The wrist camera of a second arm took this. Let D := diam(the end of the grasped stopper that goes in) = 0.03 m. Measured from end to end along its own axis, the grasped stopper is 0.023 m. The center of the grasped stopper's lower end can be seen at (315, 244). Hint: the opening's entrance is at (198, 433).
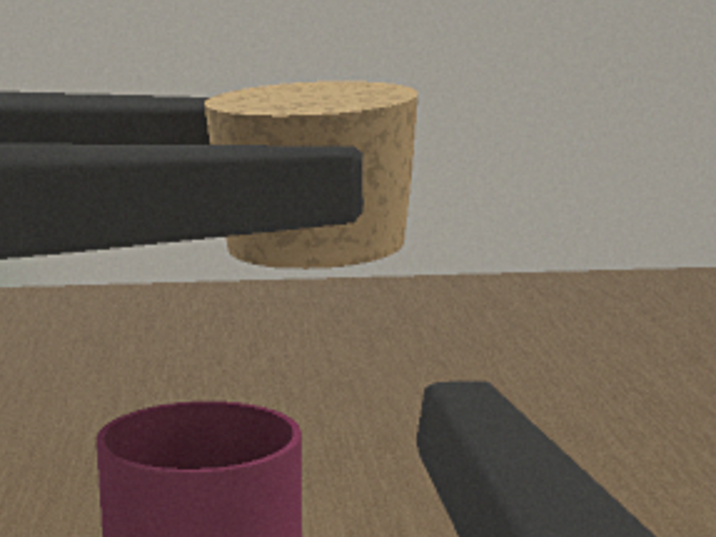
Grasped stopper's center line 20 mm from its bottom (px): (311, 114)
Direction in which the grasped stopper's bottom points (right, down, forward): [0.05, 0.93, 0.37]
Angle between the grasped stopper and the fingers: 90 deg

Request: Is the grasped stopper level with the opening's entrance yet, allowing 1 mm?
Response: No
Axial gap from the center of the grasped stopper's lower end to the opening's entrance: 29.5 mm
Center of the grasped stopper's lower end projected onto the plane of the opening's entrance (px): (316, 423)
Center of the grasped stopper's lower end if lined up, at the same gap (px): (191, 252)
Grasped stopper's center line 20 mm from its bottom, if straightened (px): (314, 113)

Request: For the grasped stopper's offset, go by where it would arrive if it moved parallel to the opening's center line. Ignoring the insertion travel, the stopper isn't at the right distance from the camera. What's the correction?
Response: Bring it closer to the camera.

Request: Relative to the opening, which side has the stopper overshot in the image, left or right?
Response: Right

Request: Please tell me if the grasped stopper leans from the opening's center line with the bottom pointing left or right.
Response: Right

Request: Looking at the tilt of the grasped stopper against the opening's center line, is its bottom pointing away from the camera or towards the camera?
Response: Away

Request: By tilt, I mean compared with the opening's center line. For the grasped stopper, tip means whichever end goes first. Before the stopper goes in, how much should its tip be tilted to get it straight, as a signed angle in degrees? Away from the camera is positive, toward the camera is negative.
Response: -3°
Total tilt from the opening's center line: 3 deg
